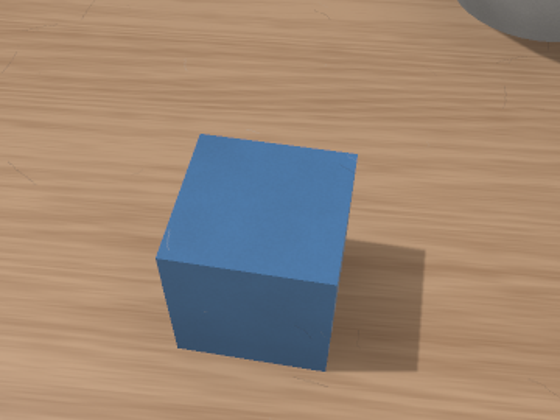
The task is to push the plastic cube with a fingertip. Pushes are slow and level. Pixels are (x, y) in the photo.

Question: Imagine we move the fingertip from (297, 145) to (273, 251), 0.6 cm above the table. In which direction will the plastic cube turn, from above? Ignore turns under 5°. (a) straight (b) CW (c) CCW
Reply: a
